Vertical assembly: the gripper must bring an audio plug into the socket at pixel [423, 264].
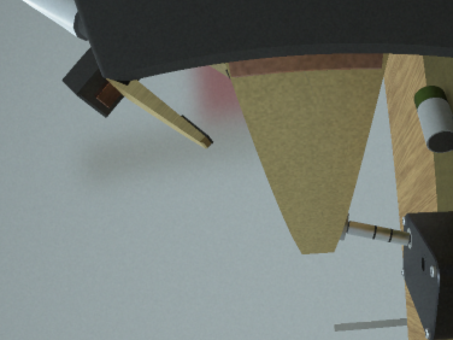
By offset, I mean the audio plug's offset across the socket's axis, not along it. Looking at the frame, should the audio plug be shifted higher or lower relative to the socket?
Lower

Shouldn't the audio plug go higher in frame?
No

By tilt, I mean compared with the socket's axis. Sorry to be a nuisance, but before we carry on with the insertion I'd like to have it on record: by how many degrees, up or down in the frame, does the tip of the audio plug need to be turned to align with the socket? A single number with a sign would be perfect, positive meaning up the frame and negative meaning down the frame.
+14.5°

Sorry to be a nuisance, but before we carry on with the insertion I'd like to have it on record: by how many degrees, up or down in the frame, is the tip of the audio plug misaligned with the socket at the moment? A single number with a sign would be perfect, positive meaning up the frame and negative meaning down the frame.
-14.5°
